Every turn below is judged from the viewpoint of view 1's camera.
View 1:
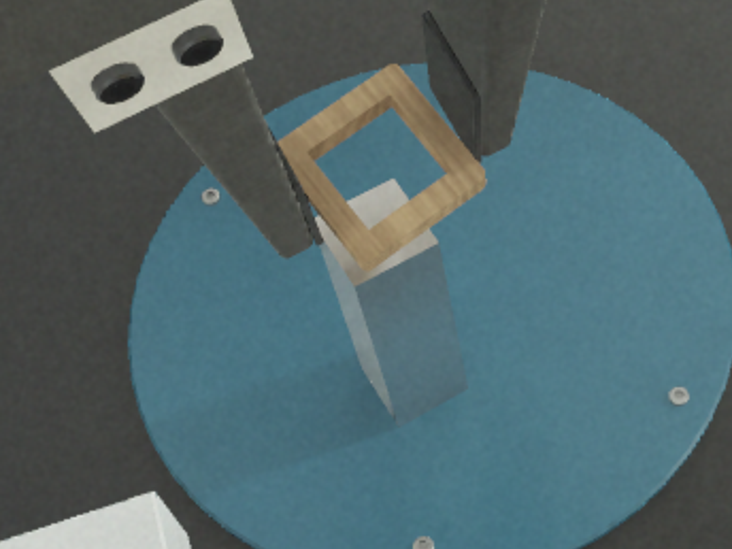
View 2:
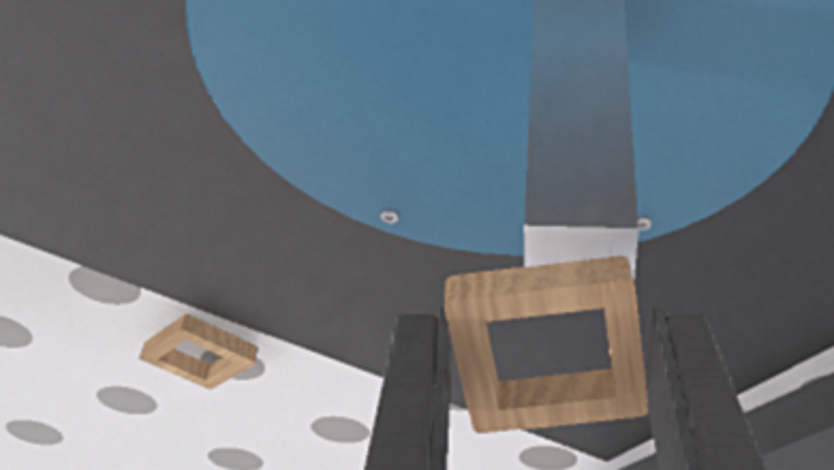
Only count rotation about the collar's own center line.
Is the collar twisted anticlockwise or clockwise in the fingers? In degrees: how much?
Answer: Anticlockwise, 9 deg
